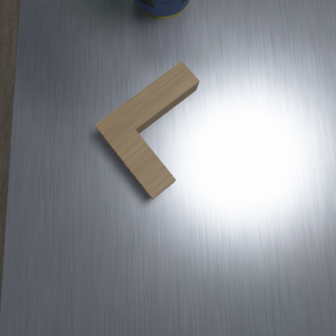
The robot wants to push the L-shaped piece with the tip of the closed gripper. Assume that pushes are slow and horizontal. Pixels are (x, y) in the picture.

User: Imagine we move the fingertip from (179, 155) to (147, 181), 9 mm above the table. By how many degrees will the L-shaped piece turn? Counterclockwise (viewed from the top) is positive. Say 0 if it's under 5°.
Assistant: -23
